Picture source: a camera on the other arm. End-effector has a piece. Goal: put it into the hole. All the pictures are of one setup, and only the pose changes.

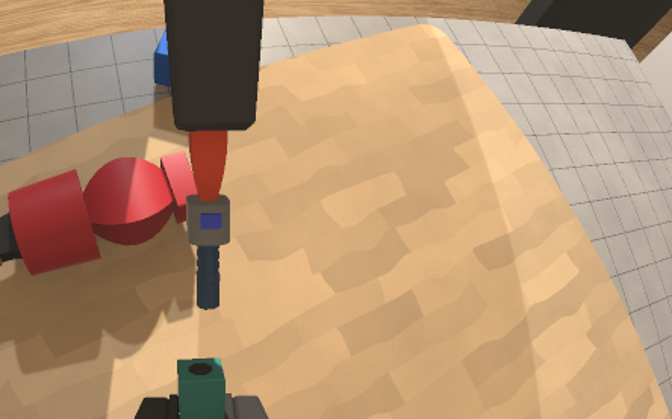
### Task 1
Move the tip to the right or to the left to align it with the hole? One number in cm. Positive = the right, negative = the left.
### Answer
-0.2

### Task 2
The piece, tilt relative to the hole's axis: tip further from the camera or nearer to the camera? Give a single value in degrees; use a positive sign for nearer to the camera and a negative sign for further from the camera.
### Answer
0
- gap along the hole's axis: 1.7 cm

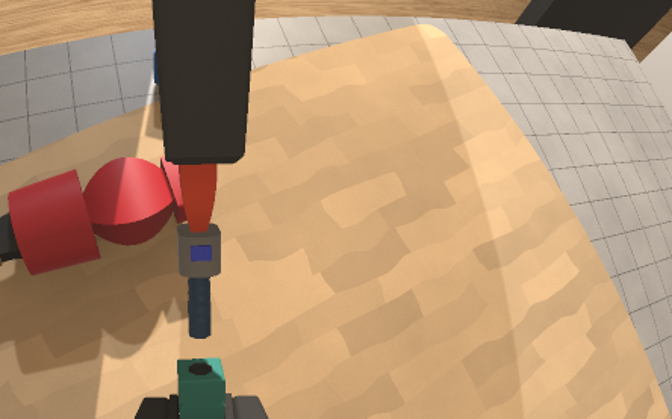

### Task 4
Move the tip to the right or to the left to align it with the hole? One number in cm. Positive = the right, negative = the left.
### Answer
0.0

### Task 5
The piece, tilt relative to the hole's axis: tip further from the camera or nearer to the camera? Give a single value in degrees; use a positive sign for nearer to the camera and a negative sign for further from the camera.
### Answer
0
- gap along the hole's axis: 1.0 cm

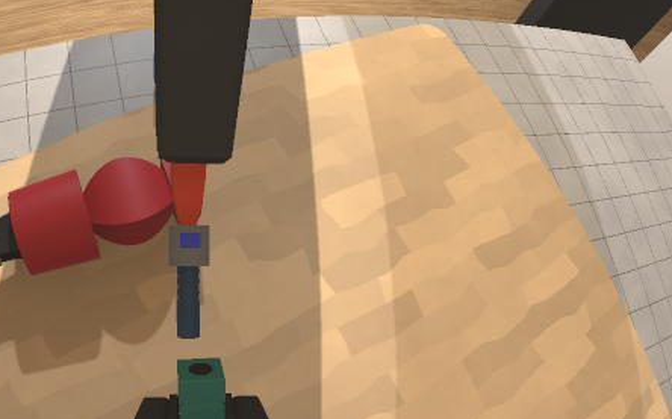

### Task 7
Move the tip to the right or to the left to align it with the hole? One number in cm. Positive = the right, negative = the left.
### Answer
0.3

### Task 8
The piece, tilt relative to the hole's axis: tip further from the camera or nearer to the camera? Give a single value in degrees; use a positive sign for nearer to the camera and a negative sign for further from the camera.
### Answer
17
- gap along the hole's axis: 1.1 cm

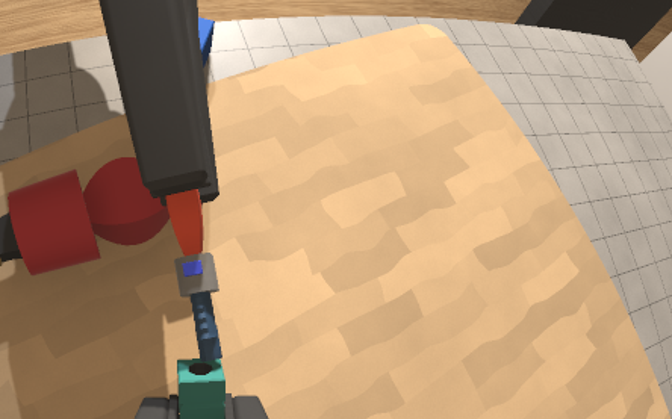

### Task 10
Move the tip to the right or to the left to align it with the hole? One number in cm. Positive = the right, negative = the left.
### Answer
-0.3

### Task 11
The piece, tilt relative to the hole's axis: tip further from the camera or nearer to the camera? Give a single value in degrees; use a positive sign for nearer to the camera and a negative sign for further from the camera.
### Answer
26
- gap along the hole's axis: 0.2 cm
